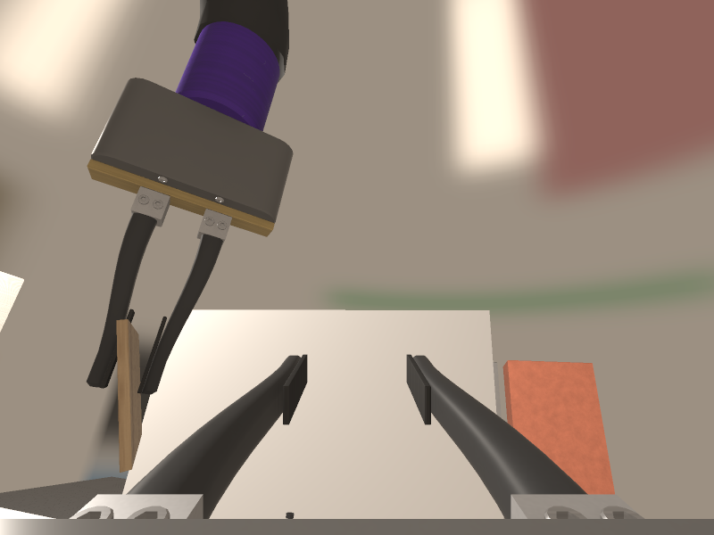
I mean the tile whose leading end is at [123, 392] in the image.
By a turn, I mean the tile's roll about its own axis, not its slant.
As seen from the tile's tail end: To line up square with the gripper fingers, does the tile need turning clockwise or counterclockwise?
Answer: counterclockwise
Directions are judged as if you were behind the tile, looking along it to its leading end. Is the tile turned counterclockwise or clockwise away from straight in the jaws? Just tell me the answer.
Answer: clockwise
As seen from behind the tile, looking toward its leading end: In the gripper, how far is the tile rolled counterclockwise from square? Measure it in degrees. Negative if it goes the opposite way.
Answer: -19
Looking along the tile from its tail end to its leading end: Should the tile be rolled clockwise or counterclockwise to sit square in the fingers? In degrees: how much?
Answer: 19° counterclockwise
